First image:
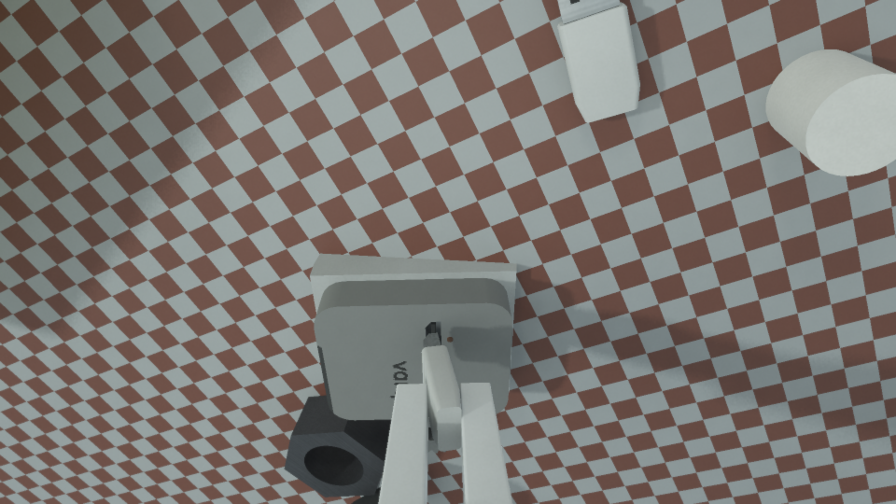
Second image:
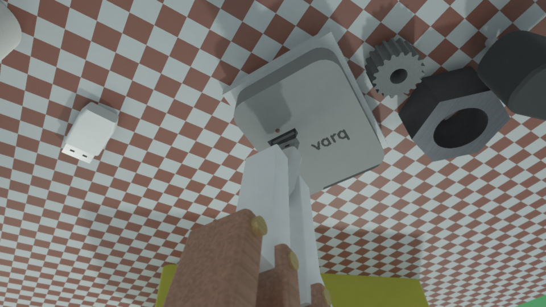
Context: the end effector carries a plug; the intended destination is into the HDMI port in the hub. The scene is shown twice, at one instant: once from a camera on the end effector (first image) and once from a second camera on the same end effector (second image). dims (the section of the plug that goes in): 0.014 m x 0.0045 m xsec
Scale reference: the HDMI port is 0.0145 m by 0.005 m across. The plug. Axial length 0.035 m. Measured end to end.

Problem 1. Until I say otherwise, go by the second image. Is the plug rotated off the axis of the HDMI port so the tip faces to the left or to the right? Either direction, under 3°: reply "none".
Right
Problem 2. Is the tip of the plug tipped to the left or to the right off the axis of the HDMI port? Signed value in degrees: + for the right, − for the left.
11
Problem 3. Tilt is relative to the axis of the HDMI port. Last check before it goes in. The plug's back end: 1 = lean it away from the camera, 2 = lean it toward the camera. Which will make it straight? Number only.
1
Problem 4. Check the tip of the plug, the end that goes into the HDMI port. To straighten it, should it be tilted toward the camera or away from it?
Toward the camera
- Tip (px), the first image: x=430, y=352
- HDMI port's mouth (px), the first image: x=433, y=339
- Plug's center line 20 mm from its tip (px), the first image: x=440, y=392
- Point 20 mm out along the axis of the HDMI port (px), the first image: x=433, y=384
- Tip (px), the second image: x=285, y=147
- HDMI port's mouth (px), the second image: x=283, y=138
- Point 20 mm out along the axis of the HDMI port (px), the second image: x=284, y=166
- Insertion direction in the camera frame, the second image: [0.02, -0.60, 0.80]
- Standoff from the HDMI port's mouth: 5.6 mm
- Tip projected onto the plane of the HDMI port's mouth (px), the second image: x=285, y=139
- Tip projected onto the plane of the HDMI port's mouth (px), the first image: x=430, y=340
